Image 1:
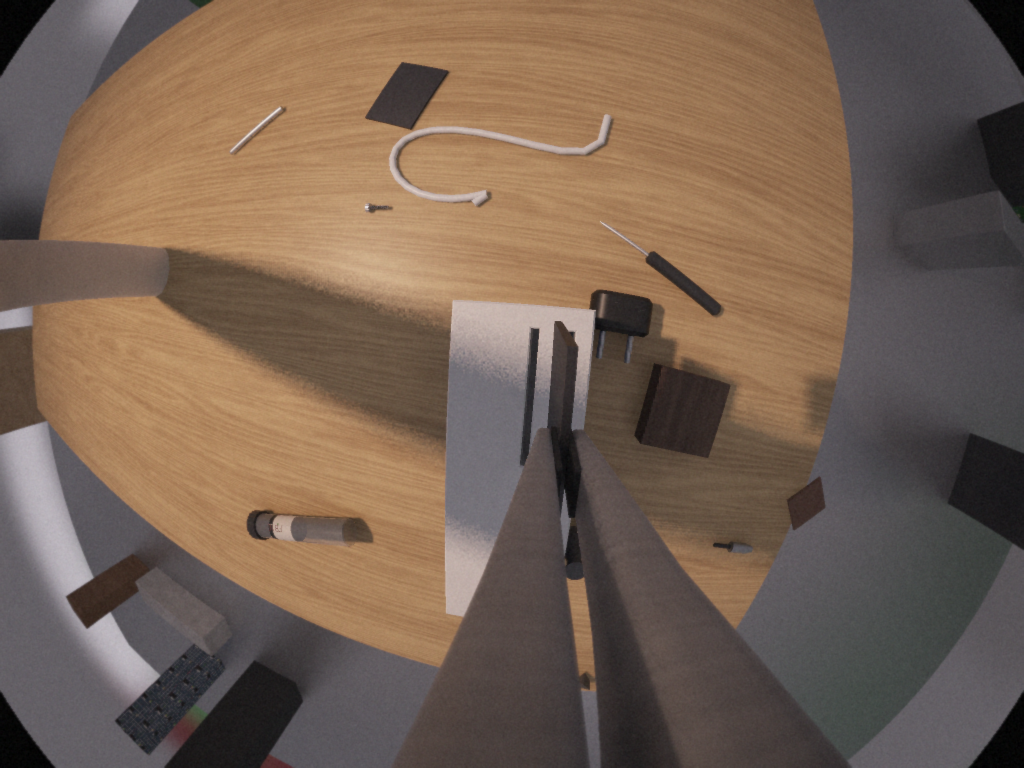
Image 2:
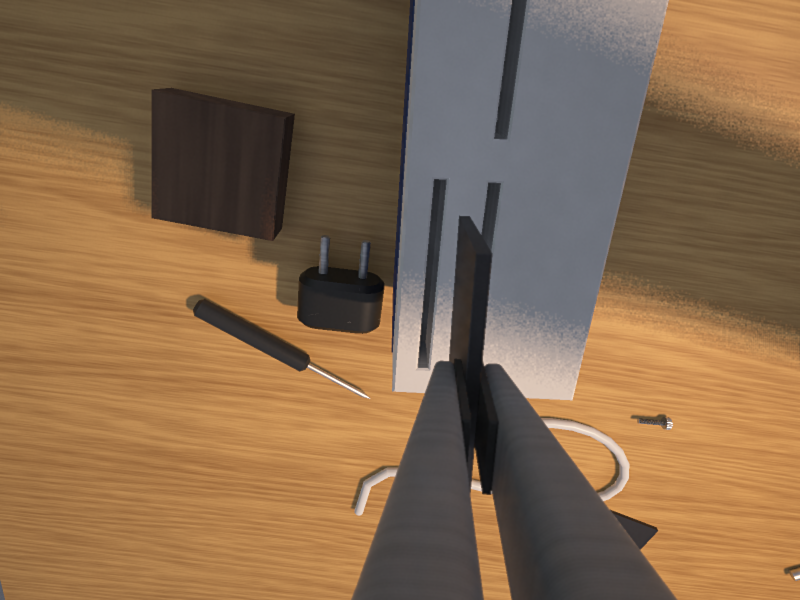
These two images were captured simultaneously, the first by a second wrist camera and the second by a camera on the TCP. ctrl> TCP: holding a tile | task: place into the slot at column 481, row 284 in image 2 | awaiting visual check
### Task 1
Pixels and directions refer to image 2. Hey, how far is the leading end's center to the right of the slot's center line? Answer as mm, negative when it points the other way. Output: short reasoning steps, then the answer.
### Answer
Leading end at (455, 329), slot at (481, 284)
Gap along the axis ≈ 22.7 mm
Pushed straight in, it lands at (448, 296)
Its miss has a component of 34.5 px to the left
Scale that way ≈ 3.21 px/mm
Offset = 34.5 / 3.21 = 10.7 mm
Answer: -10.7
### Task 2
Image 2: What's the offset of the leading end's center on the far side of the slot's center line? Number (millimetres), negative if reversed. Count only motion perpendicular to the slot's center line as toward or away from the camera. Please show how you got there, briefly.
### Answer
Image 2: leading end at (455, 329), slot at (481, 284)
Image 1: leading end at (552, 403), slot at (529, 400)
Let g be the gap along the axis, d the offset away from image 2's camera, and s the offset to the right in image 2
s ≈ -10.7 mm
In image 2 it looks 9.1 mm out along the axis: 0.41 g + 0.91 d + 0.07 s = 9.1
In image 1 it looks -1.3 mm out along the axis: 0.21 g - 0.83 d + 0.52 s = -1.3
Solving: g = 22.7 mm, d = 0.6 mm
Answer: 0.6
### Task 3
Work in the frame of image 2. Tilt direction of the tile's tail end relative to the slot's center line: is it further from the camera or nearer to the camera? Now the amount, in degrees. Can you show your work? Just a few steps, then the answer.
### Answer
Leading end at (455, 329)
10 mm back along its center line: (458, 343)
If it were straight, that would be at (460, 348)
The difference has a component of 4.8 px nearer to the camera
At about 3.4 px/mm, that's 4.8 / 3.4 = 1.4 mm
Its tail end leans asin(1.4 / 10) = 8° that way, so its leading end points further from the camera
Answer: 8° nearer
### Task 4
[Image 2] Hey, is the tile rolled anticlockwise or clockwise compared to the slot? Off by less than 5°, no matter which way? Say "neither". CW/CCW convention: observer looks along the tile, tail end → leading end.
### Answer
neither
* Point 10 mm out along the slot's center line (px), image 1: (528, 404)
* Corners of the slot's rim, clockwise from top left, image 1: (531, 328), (539, 328), (527, 466), (519, 465)
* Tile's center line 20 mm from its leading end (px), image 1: (555, 423)
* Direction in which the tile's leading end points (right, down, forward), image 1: [0.05, -0.29, 0.96]
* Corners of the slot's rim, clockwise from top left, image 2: (488, 182), (501, 183), (474, 371), (463, 371)
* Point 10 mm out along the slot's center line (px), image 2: (486, 298)
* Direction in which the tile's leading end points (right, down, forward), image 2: [0.05, -0.29, 0.96]
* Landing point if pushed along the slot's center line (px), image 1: (552, 392)
